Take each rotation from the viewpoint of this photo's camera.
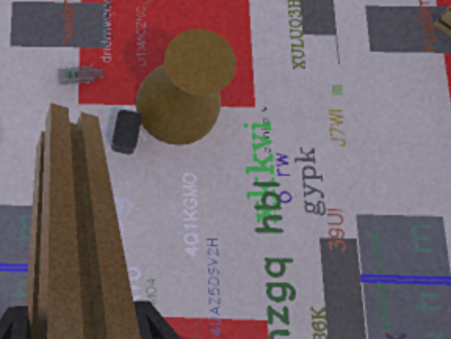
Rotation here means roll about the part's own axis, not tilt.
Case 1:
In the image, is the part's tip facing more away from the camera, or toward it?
Away

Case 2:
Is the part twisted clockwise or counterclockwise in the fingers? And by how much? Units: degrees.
Clockwise, 20.6°
